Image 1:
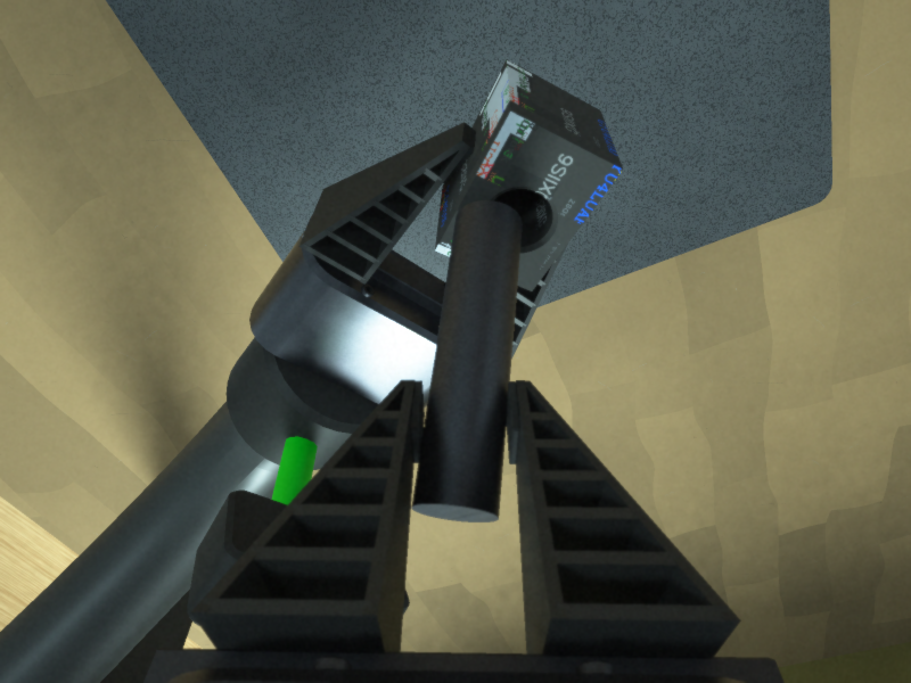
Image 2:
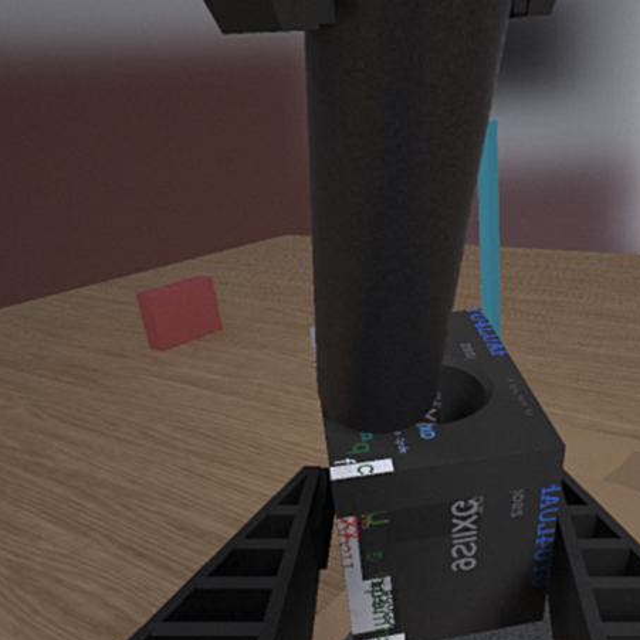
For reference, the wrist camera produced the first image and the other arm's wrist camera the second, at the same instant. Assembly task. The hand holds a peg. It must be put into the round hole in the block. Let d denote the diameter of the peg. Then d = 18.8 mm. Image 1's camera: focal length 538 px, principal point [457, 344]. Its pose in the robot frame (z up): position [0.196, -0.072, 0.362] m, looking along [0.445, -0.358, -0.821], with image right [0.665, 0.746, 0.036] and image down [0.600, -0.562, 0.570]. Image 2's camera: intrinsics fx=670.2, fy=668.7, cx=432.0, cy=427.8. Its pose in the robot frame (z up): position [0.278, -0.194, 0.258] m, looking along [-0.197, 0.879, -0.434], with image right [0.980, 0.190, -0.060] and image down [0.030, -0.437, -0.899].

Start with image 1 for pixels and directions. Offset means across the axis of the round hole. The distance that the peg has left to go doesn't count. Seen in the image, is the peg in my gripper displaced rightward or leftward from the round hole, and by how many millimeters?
Leftward, 9 mm
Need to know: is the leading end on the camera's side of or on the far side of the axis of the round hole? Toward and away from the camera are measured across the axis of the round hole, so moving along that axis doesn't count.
camera's side
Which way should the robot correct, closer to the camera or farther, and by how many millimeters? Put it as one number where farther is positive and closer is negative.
+2 mm
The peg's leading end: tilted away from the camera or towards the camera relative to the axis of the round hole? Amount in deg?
towards, 18°
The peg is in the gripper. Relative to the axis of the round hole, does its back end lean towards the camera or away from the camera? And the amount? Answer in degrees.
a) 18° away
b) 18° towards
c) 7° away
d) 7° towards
a
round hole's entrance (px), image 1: [519, 221]
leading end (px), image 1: [488, 223]
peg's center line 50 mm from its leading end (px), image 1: [469, 388]
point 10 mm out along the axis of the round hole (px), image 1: [521, 241]
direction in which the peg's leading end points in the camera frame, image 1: [0.12, -0.89, 0.45]
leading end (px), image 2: [377, 385]
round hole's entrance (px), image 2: [426, 386]
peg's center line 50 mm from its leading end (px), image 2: [402, 57]
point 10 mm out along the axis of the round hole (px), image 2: [425, 332]
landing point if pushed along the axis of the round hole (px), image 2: [378, 402]
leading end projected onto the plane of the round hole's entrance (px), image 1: [488, 217]
